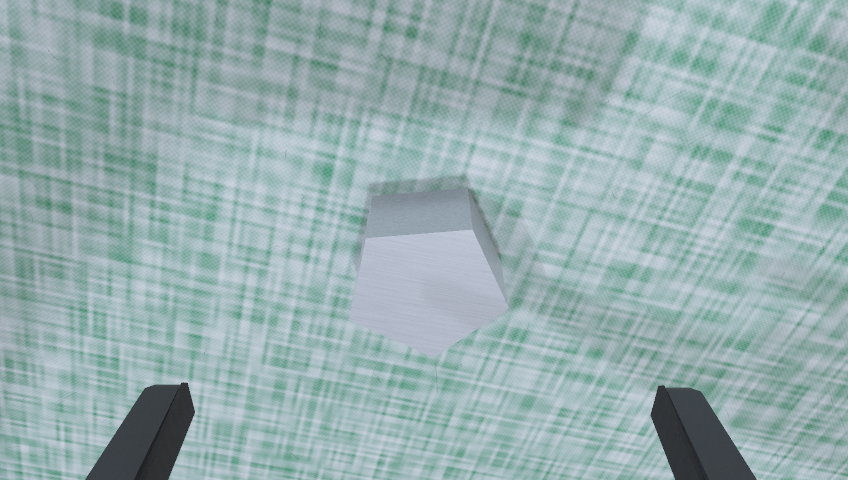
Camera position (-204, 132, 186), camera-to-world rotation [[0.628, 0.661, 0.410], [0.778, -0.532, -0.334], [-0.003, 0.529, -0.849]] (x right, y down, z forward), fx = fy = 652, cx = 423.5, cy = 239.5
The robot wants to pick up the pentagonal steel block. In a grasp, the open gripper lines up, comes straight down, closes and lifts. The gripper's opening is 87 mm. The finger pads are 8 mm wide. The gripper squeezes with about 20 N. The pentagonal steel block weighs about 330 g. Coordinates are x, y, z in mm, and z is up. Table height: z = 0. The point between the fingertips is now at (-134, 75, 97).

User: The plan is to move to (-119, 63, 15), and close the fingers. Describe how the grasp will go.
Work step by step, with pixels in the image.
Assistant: Open fingertips: (282, 248) and (562, 250)
Their height above the table: 15 mm
Way in: clear.
The fingers overlap it by 11 mm from their tips.
Width at the pads: 41 mm
Once gripped, the pads press on it about 20° from head-on.
Weight: about 330 g
Center of mass: (426, 269), 9 mm horizontally from the middle of where it's gripped
The pads can hold that.
Answer: It's held firmly, and lifts cleanly.

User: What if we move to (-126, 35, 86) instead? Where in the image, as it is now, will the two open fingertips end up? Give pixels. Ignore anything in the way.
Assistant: (119, 457) and (499, 460)

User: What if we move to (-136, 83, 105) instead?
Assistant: (199, 404) and (699, 408)
